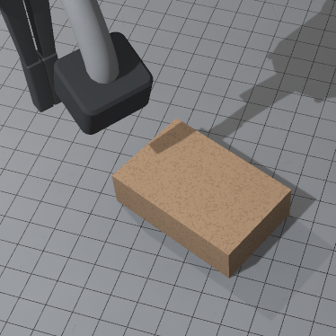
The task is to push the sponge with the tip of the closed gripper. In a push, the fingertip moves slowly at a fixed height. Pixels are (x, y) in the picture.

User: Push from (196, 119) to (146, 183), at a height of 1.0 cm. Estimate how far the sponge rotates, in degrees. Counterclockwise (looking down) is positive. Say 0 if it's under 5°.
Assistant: 39
